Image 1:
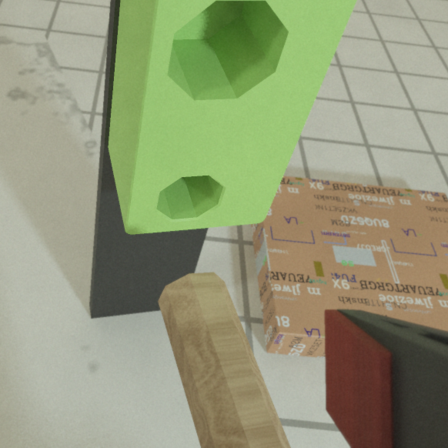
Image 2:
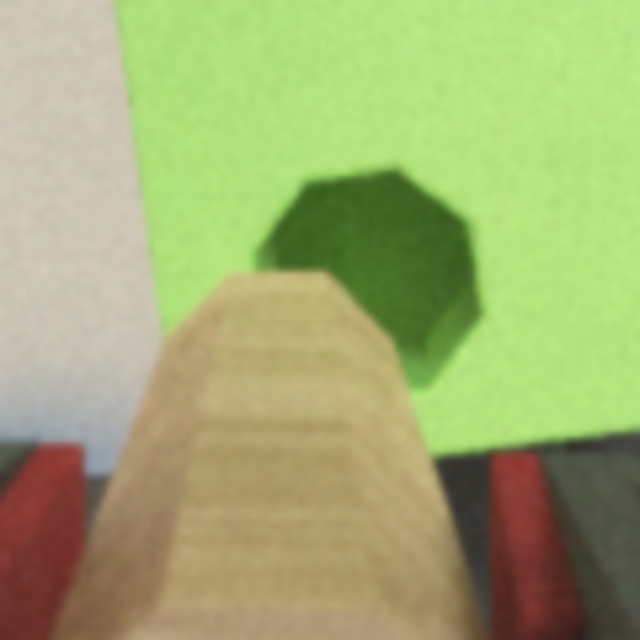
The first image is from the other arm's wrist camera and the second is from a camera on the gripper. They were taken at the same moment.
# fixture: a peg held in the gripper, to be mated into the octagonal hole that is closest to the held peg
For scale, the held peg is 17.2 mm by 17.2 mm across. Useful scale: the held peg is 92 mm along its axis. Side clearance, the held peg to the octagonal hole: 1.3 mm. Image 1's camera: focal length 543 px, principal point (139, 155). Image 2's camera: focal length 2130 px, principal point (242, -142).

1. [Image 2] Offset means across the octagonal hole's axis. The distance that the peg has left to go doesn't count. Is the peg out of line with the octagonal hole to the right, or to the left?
left
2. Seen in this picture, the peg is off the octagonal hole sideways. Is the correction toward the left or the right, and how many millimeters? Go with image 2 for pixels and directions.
Toward the right, 6 mm
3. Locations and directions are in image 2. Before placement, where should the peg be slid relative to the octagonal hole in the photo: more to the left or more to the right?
It should be slid more to the right.
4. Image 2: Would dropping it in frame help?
No
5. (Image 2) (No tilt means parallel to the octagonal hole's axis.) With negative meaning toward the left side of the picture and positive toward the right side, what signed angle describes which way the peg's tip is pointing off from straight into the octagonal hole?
-3°
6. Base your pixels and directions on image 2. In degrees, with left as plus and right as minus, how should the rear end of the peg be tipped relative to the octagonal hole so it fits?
+3°
